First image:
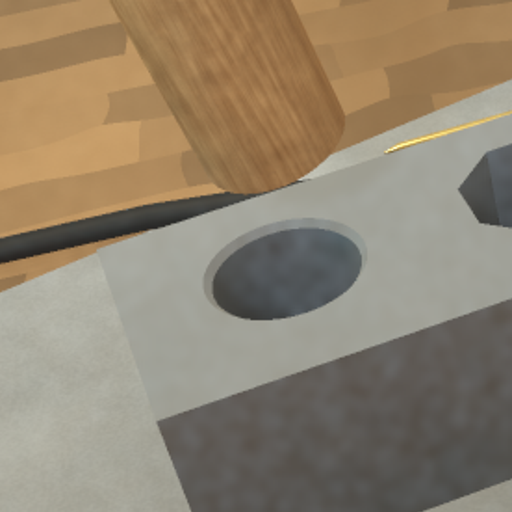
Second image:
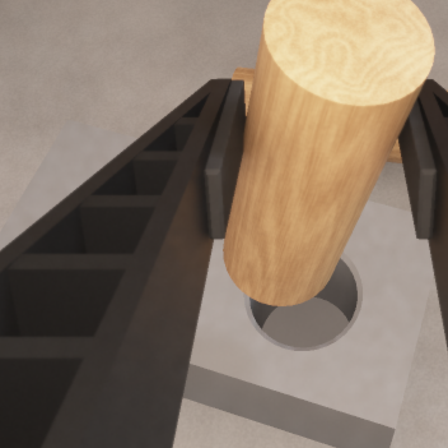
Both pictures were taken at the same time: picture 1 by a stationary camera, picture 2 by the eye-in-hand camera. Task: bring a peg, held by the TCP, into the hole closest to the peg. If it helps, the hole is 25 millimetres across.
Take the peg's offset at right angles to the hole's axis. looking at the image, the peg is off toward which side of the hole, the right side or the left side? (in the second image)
the left side
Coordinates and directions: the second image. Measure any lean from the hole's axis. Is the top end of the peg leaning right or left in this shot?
Right.
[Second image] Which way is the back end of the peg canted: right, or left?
It's canted right.
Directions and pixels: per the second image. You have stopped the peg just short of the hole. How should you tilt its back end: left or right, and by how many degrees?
Left, 11°
